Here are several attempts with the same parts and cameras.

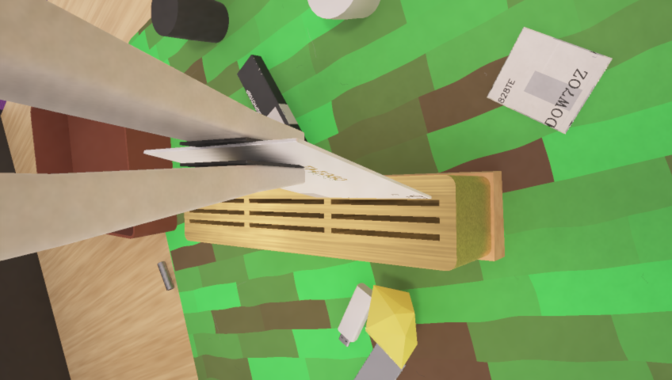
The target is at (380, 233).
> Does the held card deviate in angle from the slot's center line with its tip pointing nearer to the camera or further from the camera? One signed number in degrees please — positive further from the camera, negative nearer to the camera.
7.8

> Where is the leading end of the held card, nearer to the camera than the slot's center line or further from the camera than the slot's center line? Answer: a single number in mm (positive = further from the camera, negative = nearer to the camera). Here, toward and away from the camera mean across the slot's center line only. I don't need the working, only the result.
-3
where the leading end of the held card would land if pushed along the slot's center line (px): (381, 196)
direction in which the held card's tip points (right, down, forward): [0.52, 0.16, 0.84]

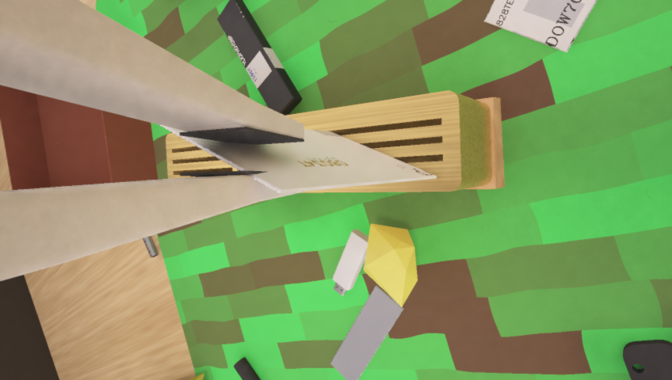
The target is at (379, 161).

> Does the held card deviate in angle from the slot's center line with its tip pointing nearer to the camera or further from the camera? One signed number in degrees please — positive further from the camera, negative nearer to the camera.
0.0

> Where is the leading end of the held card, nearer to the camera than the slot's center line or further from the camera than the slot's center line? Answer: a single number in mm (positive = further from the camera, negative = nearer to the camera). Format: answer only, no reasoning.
-1
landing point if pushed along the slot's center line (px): (380, 153)
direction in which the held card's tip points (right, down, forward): [0.58, -0.06, 0.81]

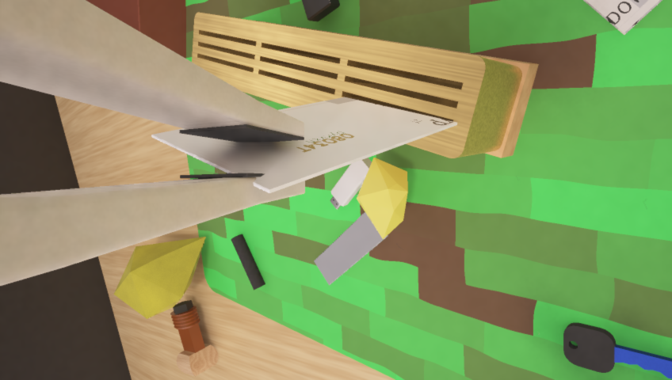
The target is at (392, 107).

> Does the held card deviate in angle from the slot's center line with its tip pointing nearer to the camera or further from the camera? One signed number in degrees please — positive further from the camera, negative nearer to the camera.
-2.1

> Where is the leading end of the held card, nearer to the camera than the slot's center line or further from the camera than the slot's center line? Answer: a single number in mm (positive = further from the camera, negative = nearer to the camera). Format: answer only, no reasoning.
-5
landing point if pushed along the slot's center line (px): (402, 109)
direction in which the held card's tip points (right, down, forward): [0.67, -0.28, 0.69]

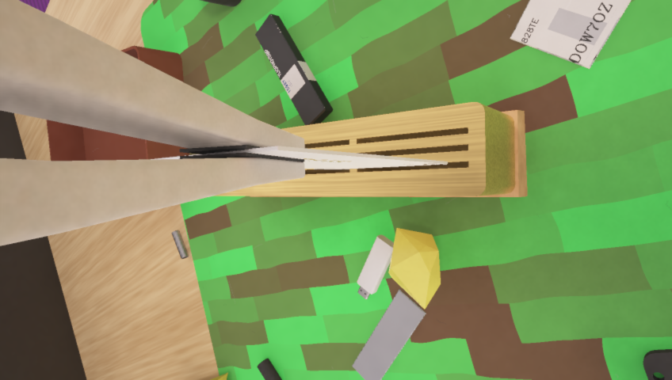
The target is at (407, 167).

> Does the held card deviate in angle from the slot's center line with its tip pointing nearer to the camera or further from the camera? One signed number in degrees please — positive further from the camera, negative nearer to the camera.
0.0

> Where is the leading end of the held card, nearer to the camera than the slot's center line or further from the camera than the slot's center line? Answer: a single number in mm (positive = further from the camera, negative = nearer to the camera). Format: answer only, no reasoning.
0
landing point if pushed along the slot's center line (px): (407, 167)
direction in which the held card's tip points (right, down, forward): [0.62, -0.01, 0.78]
